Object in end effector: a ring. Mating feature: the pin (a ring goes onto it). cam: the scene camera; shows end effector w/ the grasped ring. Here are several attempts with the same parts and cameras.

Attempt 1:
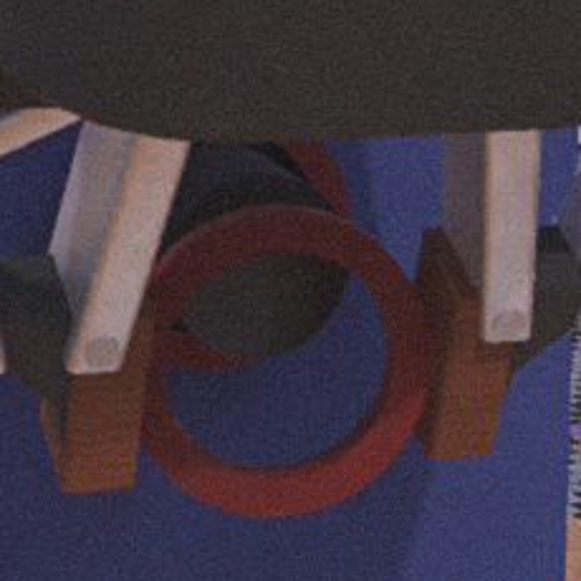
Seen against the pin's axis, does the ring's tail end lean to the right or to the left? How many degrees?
8.0 degrees left

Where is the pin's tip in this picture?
(260, 266)

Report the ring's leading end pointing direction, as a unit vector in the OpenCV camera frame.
[-0.24, -0.07, 0.97]

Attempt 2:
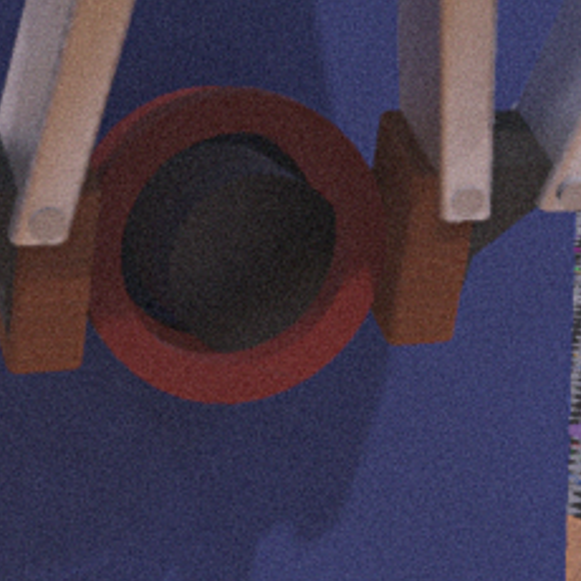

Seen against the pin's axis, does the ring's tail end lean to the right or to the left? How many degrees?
0.2 degrees left

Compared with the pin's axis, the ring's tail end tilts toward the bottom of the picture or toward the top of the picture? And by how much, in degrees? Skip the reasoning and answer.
0.0 degrees

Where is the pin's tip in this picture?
(260, 266)

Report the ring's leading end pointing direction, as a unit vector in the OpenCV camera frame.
[-0.37, -0.08, 0.93]
